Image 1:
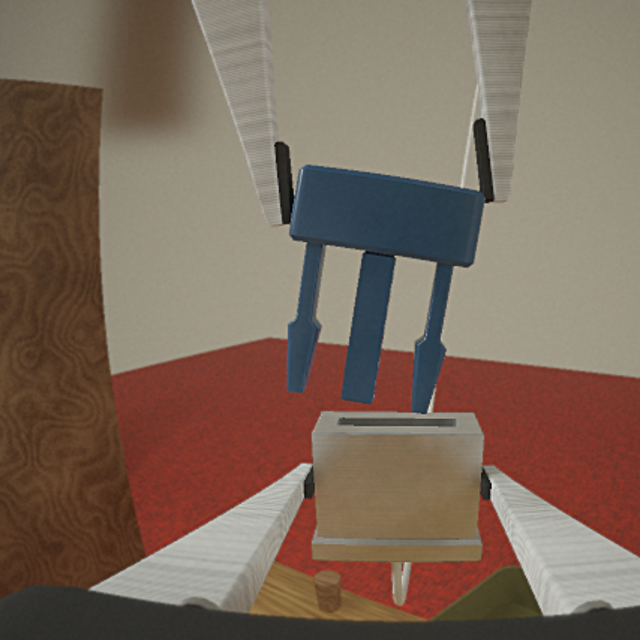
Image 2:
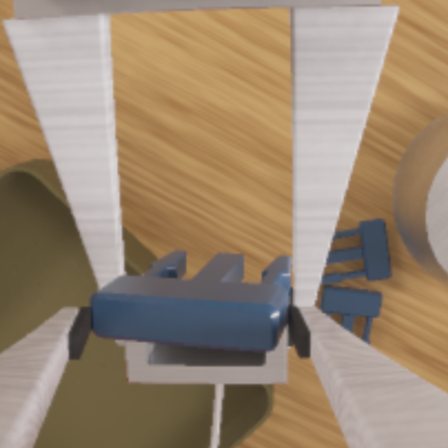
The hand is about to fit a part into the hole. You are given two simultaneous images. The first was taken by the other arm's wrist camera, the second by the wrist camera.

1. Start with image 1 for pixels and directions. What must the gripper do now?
Tilt the part's back end 9° left, pivoting on its leading end. Move the part 8.7 mm right and 26.4 mm away from the camera. Then guide it straight in.

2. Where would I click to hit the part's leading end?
(357, 398)

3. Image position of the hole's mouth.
(397, 422)

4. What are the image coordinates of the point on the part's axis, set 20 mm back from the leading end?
(373, 295)

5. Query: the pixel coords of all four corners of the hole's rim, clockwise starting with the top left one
(338, 417), (457, 418), (459, 426), (336, 425)

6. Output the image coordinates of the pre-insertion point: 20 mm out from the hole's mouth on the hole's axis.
(398, 343)

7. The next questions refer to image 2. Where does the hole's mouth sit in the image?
(205, 354)

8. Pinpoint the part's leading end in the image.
(231, 265)

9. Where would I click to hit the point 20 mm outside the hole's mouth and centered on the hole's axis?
(197, 385)

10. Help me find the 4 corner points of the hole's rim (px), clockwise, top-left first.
(144, 342), (265, 342), (266, 365), (145, 365)

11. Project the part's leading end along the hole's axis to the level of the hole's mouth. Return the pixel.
(234, 251)

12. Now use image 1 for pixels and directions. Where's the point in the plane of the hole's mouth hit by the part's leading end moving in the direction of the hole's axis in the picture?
(358, 465)
